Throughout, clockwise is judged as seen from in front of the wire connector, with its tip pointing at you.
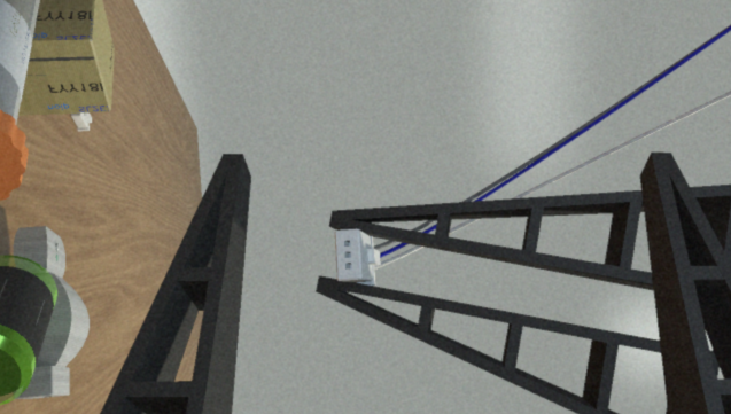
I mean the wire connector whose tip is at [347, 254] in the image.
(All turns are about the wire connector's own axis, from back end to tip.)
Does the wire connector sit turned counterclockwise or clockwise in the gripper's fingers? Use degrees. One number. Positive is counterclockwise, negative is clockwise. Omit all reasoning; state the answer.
14.5

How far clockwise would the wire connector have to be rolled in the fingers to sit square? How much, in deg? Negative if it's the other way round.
14.5
